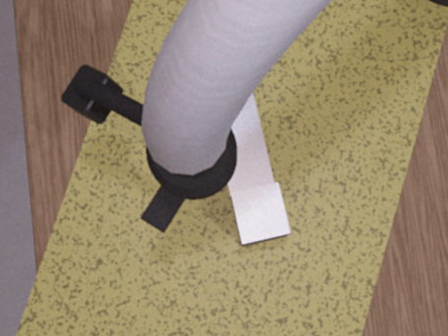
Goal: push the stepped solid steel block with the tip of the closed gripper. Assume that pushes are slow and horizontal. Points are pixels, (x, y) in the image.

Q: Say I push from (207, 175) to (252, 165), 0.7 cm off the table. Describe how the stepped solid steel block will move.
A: It slides, and turns clockwise by about 30° (seen from above).

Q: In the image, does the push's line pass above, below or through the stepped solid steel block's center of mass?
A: Above it

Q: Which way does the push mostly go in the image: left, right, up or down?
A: right
